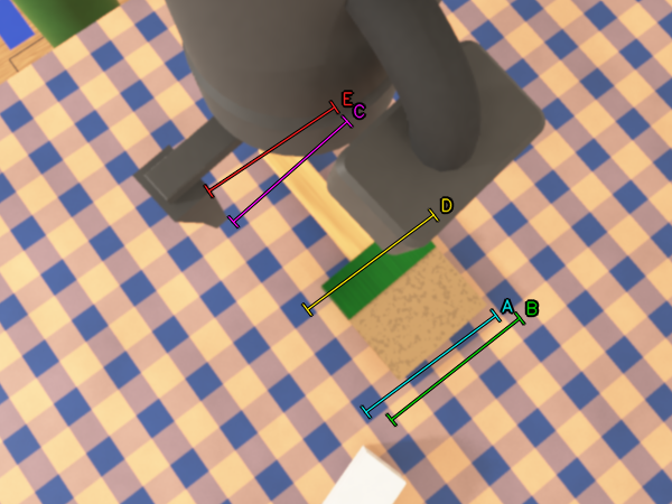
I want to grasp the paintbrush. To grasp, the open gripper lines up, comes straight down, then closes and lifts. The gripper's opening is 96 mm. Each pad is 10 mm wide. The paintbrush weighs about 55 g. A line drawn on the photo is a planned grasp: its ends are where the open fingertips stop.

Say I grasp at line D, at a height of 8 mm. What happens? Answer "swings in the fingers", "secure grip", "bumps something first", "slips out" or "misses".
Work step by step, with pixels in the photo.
Open fingertips: (307, 309) and (433, 215)
Way in: clear.
The fingers overlap it by 5 mm from their tips.
Width at the pads: 67 mm
Once gripped, the pads press on it head-on.
Weight: about 55 g
Center of mass: (373, 262), 1 mm horizontally from the middle of where it's gripped
The pads can hold that.
Answer: secure grip
